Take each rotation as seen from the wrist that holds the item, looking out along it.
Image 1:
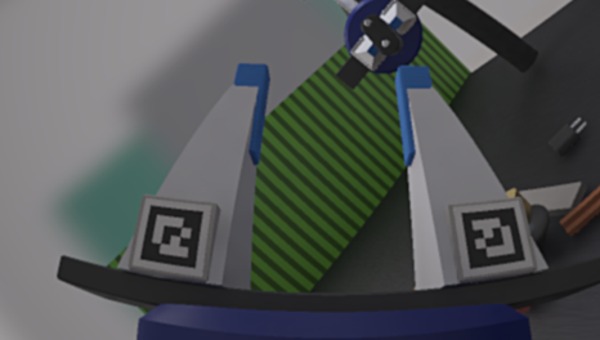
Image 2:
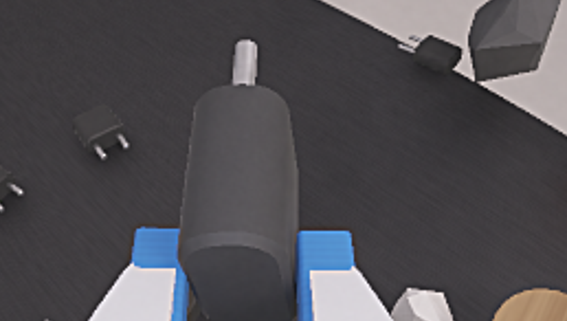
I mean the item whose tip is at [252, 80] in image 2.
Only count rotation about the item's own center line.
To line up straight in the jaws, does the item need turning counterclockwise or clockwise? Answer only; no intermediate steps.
clockwise
